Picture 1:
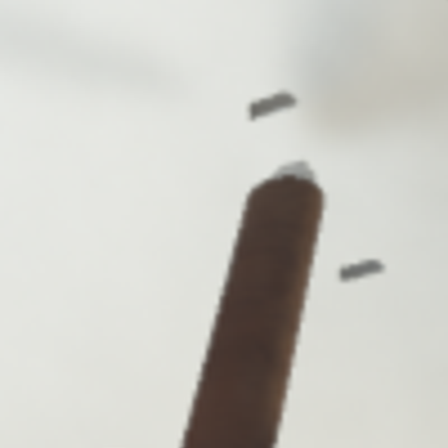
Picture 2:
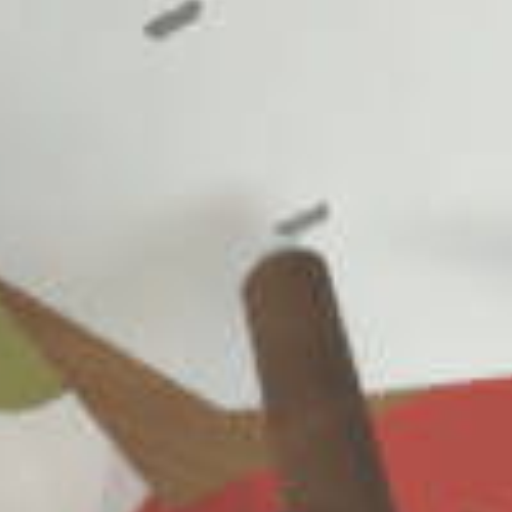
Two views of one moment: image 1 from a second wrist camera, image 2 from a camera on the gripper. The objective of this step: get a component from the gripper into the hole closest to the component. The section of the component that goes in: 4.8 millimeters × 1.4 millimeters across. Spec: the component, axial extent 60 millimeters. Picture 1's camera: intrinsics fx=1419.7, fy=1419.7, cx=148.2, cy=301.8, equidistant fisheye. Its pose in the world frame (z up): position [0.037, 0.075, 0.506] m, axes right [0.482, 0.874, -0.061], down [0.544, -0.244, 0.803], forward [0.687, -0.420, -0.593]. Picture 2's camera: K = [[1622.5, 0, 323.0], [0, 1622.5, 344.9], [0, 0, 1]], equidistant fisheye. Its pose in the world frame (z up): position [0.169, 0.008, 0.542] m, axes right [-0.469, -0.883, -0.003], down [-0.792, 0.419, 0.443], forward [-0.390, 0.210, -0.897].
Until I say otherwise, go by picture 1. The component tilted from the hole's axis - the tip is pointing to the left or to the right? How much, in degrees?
Right, 3.5°
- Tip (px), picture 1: (293, 165)
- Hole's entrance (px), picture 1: (270, 105)
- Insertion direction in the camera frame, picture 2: [-0.09, -0.59, 0.80]
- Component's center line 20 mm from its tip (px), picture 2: (311, 392)
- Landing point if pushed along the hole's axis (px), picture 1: (298, 124)
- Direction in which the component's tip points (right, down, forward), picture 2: [-0.15, -0.58, 0.80]
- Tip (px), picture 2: (276, 246)
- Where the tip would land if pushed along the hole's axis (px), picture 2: (271, 205)
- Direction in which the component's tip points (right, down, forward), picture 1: [0.21, -0.68, 0.70]
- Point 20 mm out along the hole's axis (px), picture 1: (249, 242)
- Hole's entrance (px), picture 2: (304, 223)
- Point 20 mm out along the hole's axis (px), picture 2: (324, 360)
